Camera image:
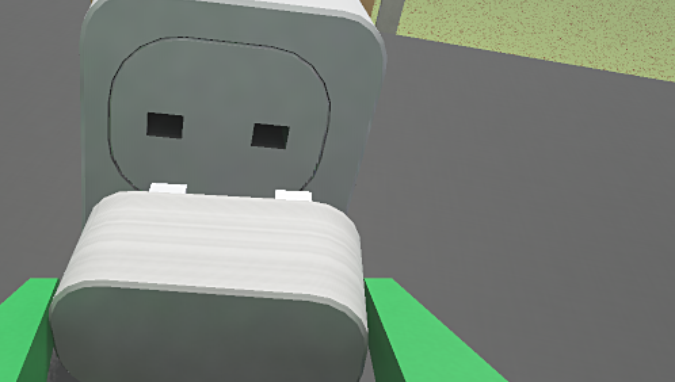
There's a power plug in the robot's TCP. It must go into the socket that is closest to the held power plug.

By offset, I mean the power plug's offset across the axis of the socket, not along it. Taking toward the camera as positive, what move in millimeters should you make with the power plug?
1 mm
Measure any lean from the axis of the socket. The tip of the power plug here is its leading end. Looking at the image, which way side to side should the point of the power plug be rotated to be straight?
Left
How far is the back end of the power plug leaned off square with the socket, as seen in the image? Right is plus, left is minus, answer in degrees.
-7°
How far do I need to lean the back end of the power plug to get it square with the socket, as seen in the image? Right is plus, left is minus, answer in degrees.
7°
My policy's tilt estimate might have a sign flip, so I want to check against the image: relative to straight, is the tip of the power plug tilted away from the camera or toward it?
The tip is tilted toward the camera.
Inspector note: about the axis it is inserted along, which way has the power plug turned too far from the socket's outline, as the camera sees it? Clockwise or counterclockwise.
counterclockwise
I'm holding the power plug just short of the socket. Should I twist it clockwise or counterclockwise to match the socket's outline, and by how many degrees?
Clockwise, 6 degrees.
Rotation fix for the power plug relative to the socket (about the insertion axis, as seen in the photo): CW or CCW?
CW
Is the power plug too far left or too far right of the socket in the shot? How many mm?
Right, 2 mm
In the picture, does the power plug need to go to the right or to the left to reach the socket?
It needs to go to the left.
